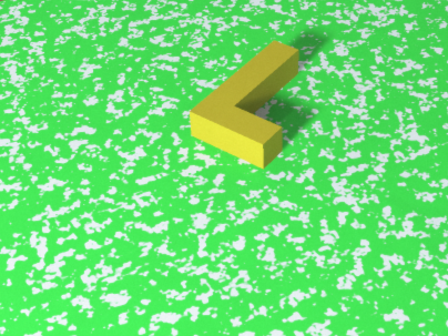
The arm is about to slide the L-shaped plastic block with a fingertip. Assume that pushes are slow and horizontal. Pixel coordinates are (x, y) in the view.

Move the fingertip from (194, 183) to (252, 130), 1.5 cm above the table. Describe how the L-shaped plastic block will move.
It slides, and turns counterclockwise by about 10° (seen from above).
